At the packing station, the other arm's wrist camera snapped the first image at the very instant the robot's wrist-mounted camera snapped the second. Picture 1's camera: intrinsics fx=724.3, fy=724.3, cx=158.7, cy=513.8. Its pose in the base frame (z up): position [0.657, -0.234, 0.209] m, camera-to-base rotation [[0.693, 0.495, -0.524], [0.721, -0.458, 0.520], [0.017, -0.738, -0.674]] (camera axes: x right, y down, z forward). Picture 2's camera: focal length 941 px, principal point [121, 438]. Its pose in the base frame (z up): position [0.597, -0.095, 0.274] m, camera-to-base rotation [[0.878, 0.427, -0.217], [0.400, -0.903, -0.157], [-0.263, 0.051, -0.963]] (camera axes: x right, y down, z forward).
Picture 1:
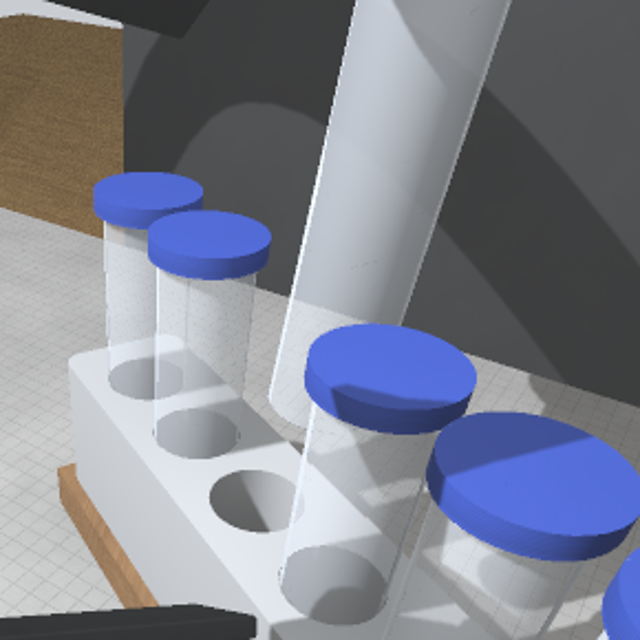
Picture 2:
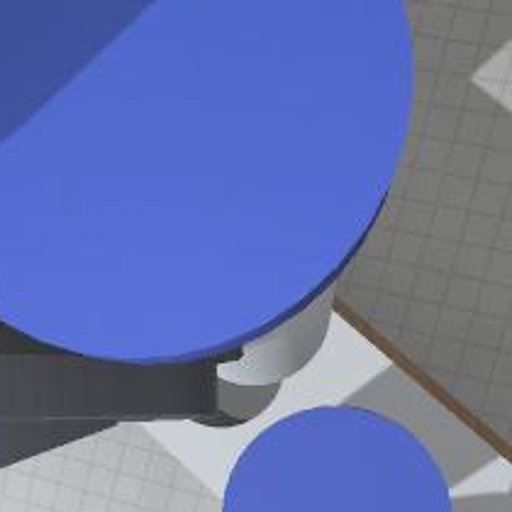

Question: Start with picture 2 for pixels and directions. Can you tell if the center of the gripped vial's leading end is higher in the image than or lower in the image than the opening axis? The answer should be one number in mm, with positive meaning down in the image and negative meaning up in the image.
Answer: -8.6

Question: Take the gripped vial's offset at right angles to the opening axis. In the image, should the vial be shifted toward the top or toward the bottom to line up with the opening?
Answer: Toward the bottom

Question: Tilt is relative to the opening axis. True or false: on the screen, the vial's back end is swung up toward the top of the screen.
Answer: True

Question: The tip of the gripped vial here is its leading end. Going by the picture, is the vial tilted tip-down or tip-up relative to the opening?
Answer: tip-down

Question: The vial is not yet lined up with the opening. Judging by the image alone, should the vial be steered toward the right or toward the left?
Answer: Toward the left

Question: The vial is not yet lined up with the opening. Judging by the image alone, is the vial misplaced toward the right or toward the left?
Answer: Toward the right

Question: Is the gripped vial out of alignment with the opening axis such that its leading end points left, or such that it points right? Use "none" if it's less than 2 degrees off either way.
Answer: Left
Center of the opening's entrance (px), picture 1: [256, 499]
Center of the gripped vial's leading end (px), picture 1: [318, 406]
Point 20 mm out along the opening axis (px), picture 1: [264, 443]
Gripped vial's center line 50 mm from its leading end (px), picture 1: [372, 213]
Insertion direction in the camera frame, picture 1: [-0.02, 0.74, 0.67]
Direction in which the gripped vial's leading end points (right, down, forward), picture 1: [-0.09, 0.74, 0.67]
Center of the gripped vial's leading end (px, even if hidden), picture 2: [255, 311]
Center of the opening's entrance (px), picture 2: [220, 363]
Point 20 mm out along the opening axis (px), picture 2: [203, 361]
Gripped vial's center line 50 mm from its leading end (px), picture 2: [230, 266]
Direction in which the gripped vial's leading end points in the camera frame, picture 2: [0.20, -0.02, 0.98]
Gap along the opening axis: 29.6 mm
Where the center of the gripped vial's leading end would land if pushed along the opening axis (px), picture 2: [272, 322]
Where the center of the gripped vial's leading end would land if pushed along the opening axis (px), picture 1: [301, 491]
